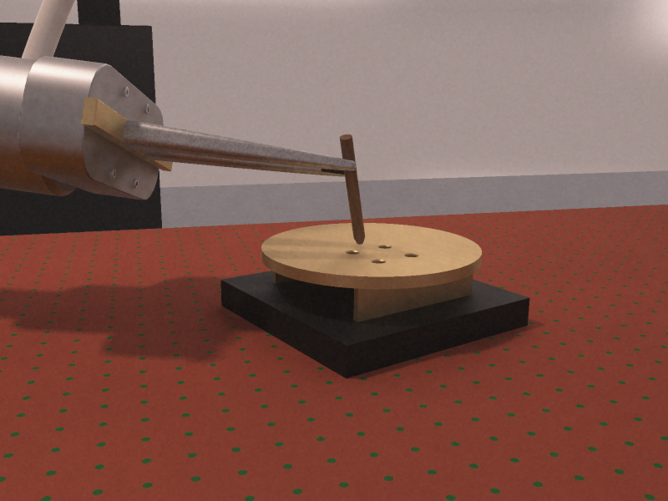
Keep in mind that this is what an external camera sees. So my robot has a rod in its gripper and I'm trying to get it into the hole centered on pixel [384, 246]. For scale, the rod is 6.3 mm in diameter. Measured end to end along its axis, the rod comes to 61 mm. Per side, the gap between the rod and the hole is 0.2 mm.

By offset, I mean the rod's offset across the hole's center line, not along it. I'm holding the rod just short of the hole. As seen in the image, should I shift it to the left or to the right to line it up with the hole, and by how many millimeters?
To the right, 13 mm
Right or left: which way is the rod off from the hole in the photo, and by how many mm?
Left, 13 mm
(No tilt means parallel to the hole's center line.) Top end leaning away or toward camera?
toward
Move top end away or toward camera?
away
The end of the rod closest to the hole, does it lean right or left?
It leans right.
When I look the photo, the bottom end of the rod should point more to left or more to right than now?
left
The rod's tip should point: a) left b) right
a
